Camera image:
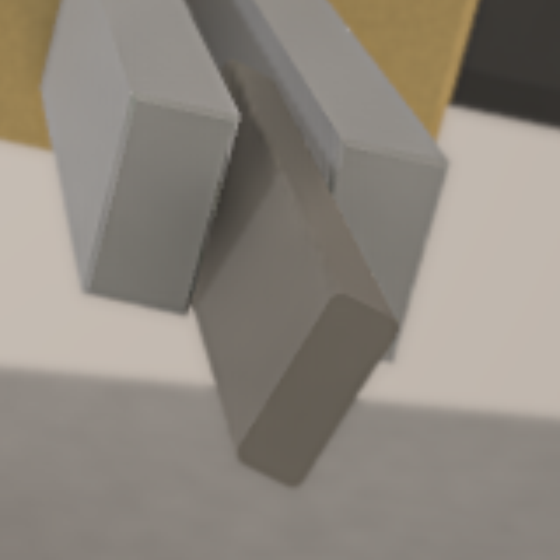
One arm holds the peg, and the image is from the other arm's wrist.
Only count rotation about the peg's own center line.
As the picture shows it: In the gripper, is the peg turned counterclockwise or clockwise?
clockwise
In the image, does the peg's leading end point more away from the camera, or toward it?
toward
